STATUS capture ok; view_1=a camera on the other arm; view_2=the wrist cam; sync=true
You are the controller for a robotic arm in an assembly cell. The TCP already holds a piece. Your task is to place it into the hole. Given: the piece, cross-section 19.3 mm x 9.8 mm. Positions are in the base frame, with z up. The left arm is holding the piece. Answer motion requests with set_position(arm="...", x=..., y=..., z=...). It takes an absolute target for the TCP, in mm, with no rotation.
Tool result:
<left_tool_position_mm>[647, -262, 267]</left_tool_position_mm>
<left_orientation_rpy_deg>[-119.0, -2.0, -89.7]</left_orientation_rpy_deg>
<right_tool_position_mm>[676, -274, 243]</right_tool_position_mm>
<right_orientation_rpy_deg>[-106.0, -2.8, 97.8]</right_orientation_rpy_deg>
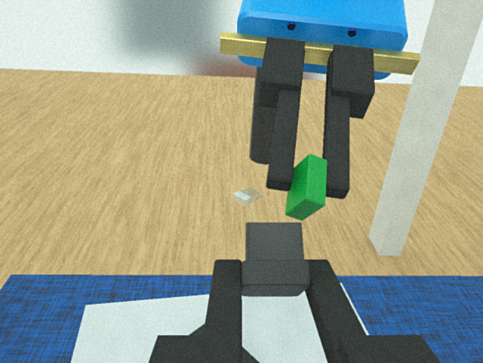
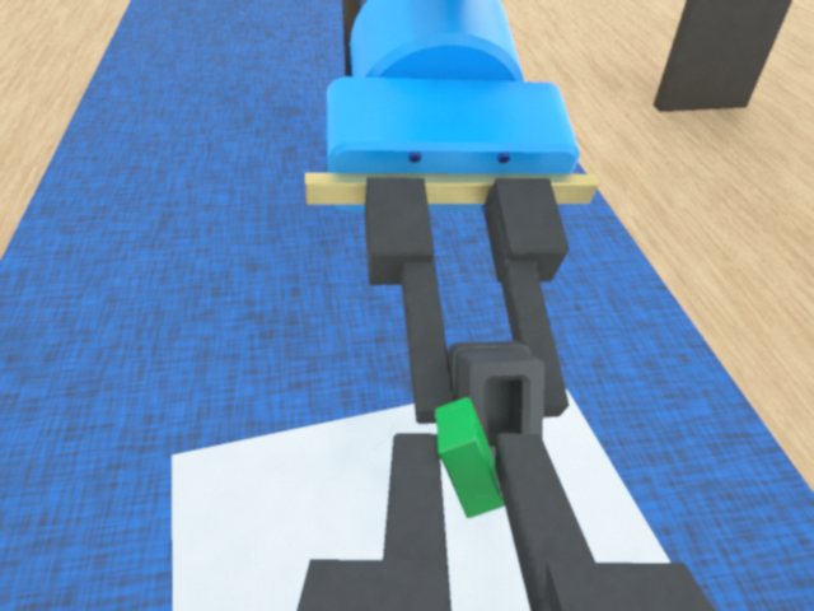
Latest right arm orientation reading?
[-106.0, -2.8, 97.8]
